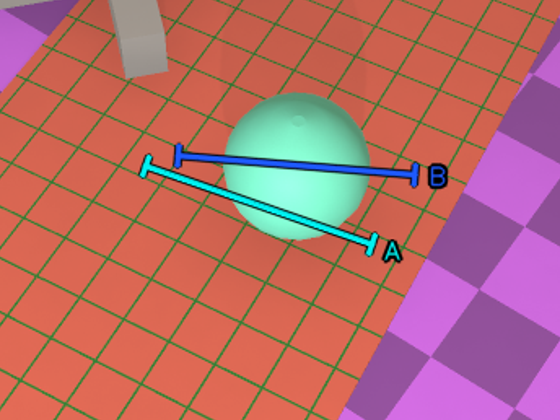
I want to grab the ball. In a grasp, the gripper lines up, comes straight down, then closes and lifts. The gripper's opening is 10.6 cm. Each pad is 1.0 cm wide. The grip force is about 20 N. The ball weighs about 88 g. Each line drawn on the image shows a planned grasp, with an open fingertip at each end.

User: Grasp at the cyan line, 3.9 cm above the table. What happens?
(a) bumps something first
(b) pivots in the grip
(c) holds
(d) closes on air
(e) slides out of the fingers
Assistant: e
